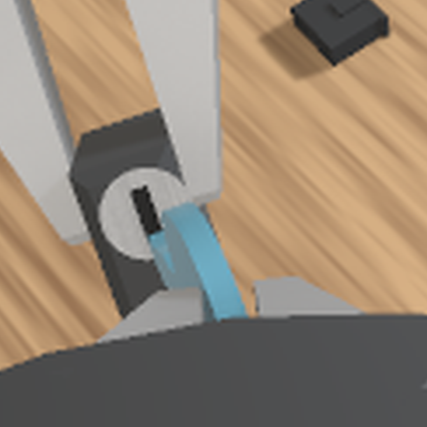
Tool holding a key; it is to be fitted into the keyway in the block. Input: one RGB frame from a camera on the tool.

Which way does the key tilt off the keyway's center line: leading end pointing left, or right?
left
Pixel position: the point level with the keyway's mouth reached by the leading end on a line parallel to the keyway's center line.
(161, 220)
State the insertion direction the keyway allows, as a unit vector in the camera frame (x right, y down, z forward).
[-0.06, -0.22, 0.97]
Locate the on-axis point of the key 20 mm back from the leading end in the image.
(185, 281)
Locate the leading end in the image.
(159, 251)
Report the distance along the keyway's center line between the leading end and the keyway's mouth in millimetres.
Can't tell exactly when looking along the axis: roughly 0 to 20 mm. A look from the side would help.
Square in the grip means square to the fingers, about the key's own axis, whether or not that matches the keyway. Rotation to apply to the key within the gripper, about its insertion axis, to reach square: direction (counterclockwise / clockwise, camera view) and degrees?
clockwise, 12°
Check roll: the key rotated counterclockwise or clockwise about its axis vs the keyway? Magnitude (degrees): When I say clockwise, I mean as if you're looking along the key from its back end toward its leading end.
1° clockwise
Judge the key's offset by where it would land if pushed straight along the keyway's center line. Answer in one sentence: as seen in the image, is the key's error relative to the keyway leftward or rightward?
Its error is rightward.
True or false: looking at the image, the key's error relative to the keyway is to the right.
True
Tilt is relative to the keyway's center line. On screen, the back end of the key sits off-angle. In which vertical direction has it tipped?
Up
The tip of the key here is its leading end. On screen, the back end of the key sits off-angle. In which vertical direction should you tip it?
Down
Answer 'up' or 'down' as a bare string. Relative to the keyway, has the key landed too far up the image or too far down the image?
down
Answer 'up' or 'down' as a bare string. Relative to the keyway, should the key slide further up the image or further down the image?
up
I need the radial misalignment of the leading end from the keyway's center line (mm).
2.3
